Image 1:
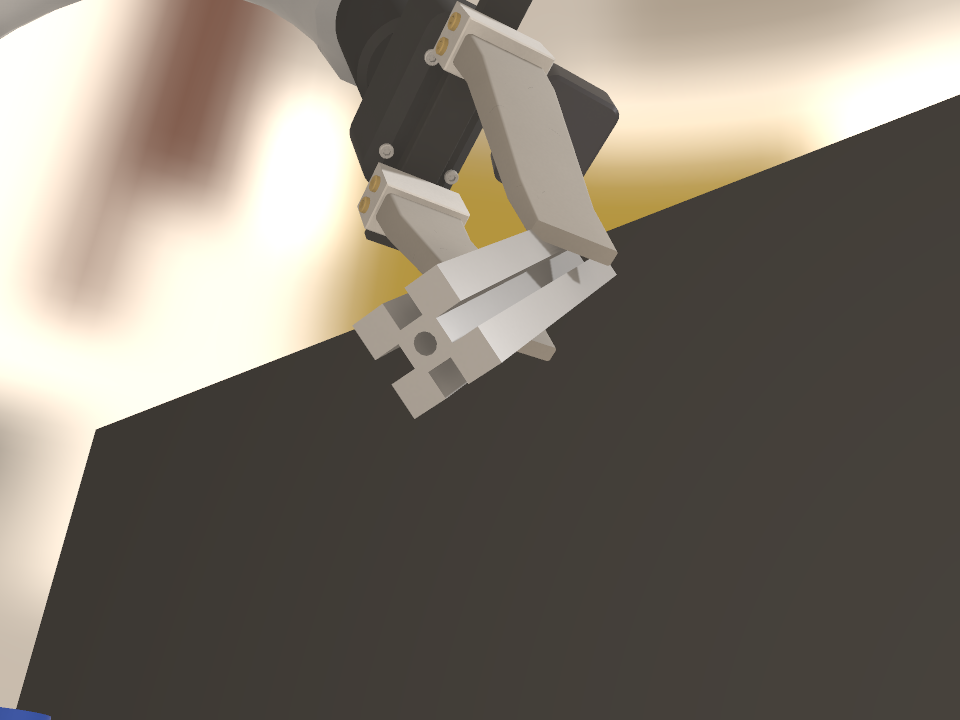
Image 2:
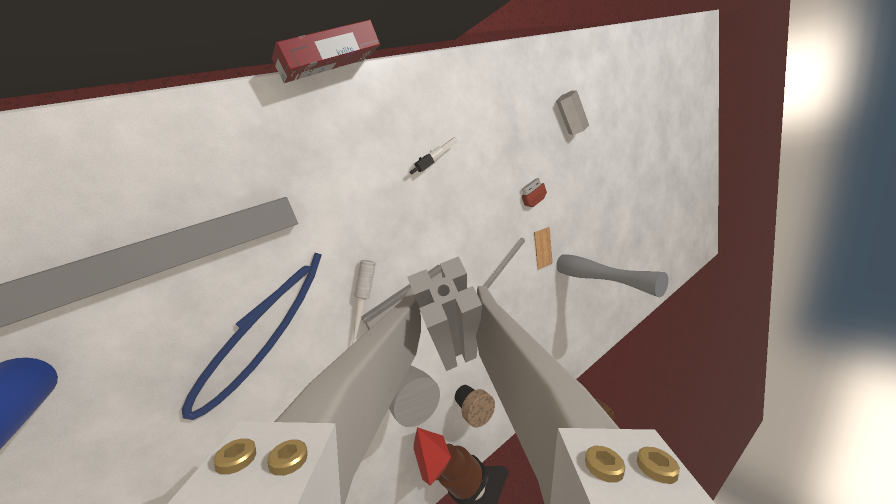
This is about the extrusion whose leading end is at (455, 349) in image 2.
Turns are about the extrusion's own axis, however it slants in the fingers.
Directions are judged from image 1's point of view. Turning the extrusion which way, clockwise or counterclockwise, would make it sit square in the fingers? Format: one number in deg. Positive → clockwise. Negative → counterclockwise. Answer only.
-23
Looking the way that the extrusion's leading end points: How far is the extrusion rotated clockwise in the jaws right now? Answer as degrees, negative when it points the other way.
-23
